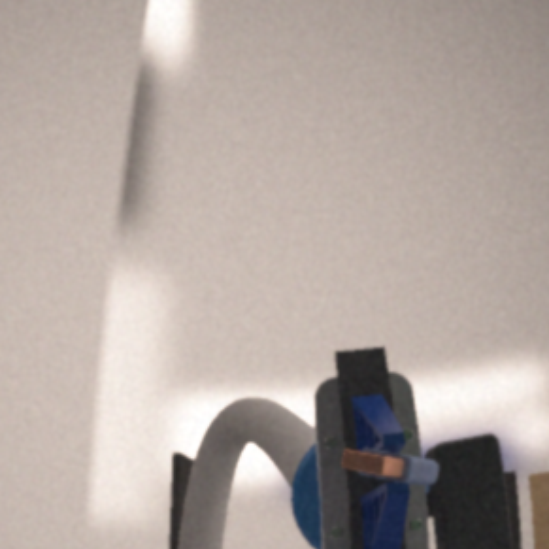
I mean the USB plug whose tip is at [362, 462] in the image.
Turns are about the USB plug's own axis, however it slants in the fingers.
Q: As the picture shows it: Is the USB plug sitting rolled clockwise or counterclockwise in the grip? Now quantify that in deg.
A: Clockwise, 18 degrees
